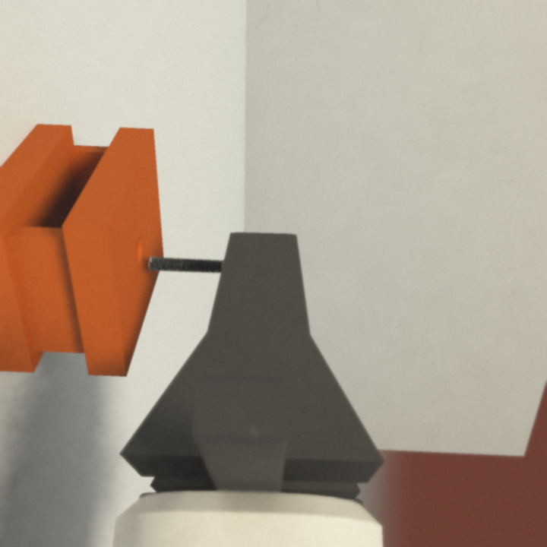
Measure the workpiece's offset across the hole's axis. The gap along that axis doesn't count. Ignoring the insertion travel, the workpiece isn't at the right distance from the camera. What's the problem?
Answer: It's too far from the camera.
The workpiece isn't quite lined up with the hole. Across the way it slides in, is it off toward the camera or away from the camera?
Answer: away
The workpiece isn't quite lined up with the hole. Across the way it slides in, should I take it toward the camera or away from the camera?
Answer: toward
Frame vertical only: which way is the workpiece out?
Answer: Toward the bottom
